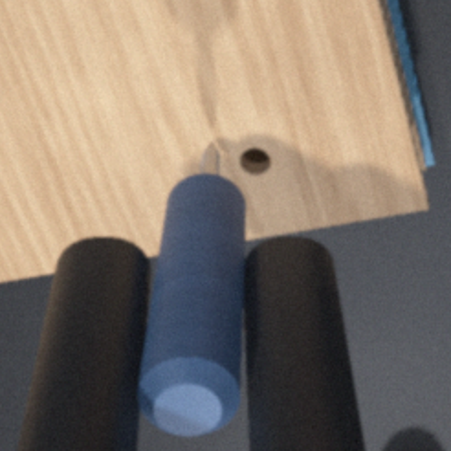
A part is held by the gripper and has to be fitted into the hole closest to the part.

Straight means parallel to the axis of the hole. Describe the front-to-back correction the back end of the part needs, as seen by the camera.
Leaning away from the camera

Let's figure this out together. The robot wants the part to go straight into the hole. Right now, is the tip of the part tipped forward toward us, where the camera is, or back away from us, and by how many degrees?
Back away from us, 4 degrees.

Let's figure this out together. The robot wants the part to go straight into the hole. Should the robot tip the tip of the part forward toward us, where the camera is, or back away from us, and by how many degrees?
Forward toward us, 4 degrees.

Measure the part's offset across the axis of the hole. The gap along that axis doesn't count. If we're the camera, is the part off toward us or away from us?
toward us

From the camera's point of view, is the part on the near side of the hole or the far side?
The near side.

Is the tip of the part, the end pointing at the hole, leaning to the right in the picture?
No

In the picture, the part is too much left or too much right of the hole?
Too much left

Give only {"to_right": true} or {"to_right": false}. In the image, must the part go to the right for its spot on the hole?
{"to_right": true}
